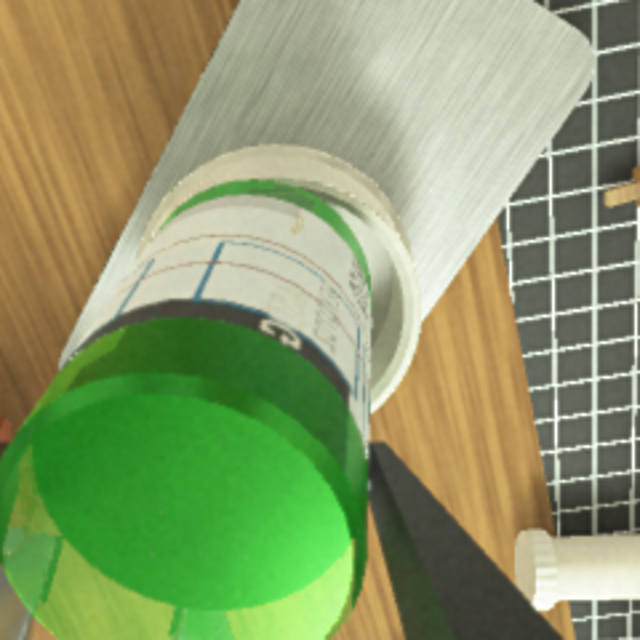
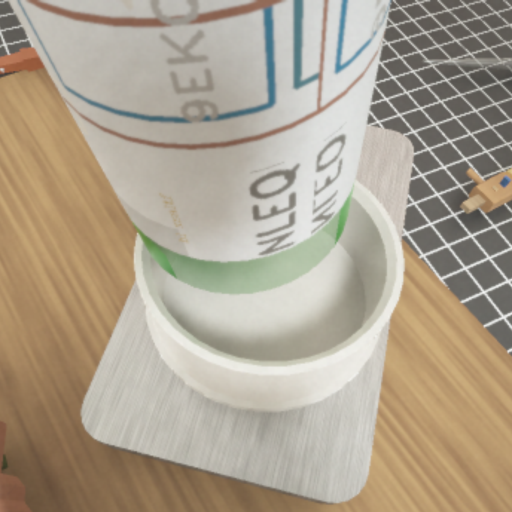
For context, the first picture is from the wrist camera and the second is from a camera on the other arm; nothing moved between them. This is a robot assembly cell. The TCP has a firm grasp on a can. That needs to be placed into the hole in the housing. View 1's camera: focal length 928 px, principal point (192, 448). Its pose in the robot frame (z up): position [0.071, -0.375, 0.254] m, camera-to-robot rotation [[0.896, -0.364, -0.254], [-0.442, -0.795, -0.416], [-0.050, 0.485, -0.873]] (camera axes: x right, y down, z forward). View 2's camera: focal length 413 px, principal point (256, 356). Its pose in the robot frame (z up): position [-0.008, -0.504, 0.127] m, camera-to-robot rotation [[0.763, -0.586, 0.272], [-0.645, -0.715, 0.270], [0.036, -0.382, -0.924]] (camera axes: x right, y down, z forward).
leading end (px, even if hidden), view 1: (255, 292)
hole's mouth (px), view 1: (275, 323)
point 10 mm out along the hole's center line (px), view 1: (276, 338)
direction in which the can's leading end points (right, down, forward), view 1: [0.17, -0.49, 0.85]
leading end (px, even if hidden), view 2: (242, 205)
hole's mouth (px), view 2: (270, 248)
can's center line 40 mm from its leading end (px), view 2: (217, 46)
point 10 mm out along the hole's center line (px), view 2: (273, 222)
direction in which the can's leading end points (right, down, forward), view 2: [0.08, 0.34, 0.94]
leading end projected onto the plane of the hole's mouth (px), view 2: (242, 221)
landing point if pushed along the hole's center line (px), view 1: (255, 284)

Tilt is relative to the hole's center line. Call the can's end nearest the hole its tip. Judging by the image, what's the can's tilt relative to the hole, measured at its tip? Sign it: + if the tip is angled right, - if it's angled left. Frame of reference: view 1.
7°

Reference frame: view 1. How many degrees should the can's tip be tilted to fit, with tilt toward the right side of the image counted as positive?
-7°

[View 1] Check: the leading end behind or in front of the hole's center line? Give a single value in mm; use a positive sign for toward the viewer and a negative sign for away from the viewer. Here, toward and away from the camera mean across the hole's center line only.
10.6

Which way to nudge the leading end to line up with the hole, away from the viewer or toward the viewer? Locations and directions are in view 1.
away

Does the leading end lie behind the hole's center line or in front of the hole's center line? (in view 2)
behind

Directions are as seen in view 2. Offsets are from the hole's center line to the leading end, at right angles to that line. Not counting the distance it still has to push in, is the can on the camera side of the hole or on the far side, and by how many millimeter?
On the far side, 8.3 mm.

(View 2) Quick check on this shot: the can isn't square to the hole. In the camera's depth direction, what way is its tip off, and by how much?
Away from the camera, 3°

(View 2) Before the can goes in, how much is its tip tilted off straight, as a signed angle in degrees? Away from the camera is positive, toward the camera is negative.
+3°
